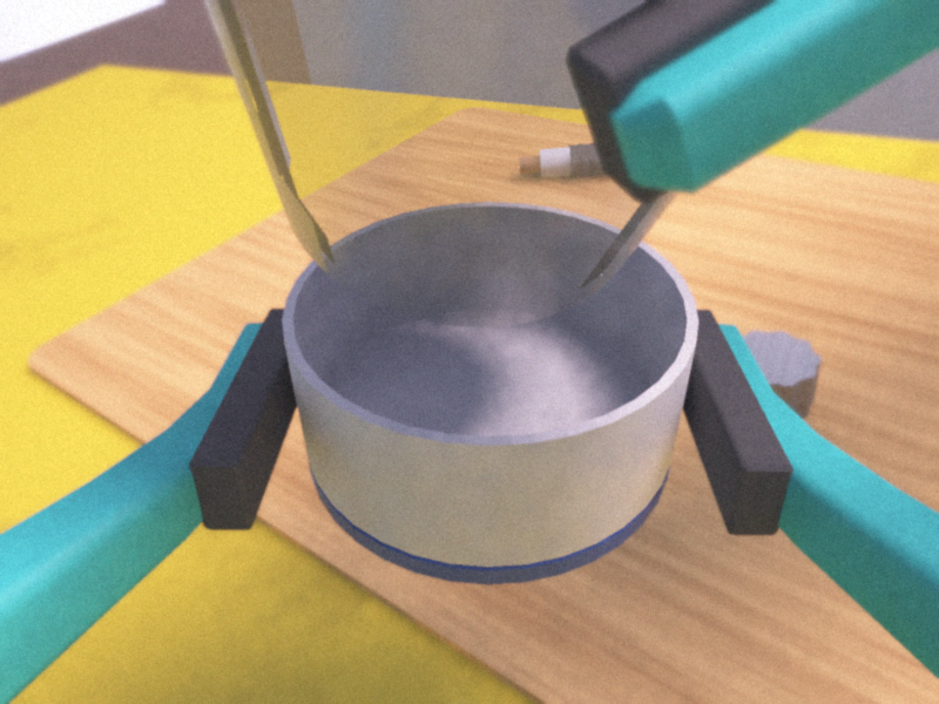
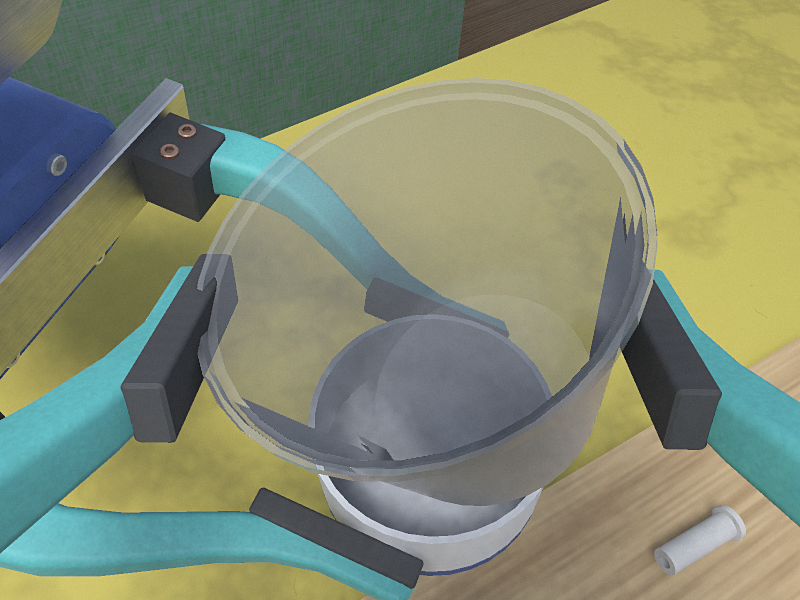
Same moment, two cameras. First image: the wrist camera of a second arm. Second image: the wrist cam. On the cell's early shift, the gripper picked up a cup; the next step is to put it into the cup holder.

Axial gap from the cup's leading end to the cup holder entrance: 1.14 cm
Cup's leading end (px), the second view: x=480, y=390

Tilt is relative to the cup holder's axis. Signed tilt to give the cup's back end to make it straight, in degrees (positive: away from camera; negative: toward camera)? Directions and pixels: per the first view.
+16°

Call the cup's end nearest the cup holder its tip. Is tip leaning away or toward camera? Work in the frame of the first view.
away
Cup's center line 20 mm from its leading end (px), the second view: x=453, y=339

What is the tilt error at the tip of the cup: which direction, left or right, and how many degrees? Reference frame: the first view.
Left, 8°

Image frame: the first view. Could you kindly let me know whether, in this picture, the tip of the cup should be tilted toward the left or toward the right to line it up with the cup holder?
The tip should be tilted toward the right.
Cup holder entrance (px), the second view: x=432, y=416

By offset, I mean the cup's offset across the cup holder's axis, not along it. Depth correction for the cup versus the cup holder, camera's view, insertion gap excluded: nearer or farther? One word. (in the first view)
nearer

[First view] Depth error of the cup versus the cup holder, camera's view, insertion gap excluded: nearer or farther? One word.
farther
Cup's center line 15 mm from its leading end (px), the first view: x=478, y=81
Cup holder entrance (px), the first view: x=489, y=299
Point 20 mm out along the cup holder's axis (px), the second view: x=434, y=367
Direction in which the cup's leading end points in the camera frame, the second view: [0.32, 0.53, 0.79]
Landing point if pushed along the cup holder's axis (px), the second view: x=476, y=416
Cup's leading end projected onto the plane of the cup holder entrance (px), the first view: x=464, y=263
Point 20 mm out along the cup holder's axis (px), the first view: x=489, y=148
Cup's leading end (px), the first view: x=462, y=185

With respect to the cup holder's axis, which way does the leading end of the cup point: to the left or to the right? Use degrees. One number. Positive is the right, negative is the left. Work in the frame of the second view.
+17

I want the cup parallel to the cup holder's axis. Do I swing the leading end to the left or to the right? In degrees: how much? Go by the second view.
17° left
